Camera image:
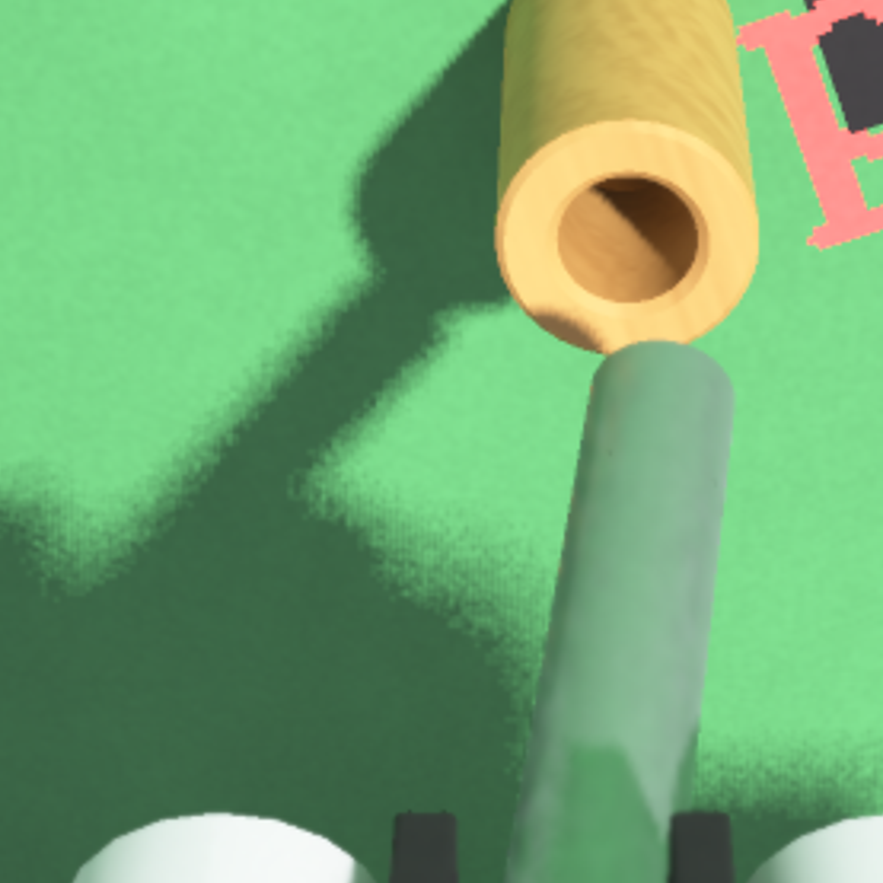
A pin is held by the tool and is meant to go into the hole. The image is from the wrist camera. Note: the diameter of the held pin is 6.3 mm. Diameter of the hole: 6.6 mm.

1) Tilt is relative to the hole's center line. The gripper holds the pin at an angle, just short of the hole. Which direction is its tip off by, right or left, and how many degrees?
Right, 7 degrees
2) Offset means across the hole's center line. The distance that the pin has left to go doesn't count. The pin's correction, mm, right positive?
-1.3 mm
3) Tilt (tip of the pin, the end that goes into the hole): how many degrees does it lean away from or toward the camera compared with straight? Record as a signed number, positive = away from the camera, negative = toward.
-7°
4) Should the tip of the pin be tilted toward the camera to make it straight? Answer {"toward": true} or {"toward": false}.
{"toward": false}
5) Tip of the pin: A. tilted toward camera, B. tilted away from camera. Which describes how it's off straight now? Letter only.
A
